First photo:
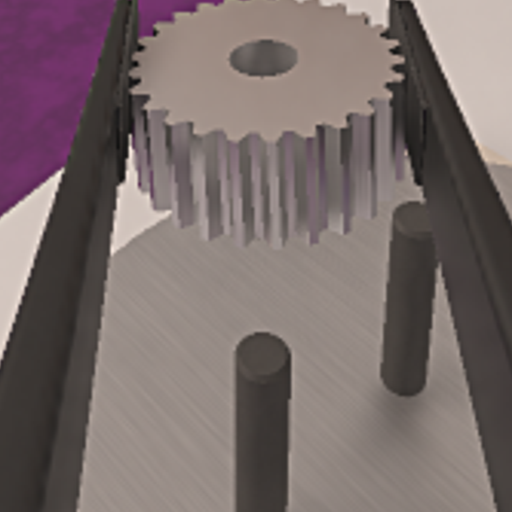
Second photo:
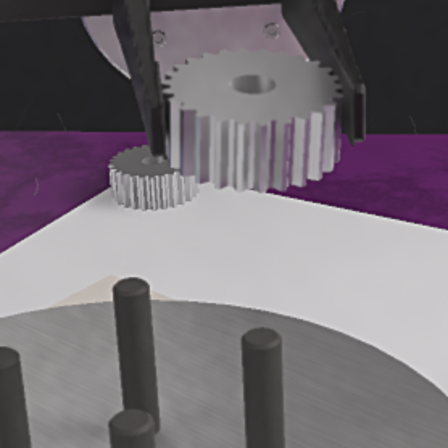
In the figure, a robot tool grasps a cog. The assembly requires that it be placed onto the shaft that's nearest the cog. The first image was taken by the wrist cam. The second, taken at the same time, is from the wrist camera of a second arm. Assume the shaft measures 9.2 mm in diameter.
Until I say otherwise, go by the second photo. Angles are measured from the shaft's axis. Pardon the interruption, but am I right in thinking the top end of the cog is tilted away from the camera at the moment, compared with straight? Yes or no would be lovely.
No

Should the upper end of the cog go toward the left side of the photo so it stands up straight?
Yes

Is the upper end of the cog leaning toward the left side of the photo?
No

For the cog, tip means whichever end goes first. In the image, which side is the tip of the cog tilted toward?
Left

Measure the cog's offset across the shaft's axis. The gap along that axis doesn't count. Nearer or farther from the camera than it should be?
farther

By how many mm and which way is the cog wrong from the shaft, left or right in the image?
1 mm left
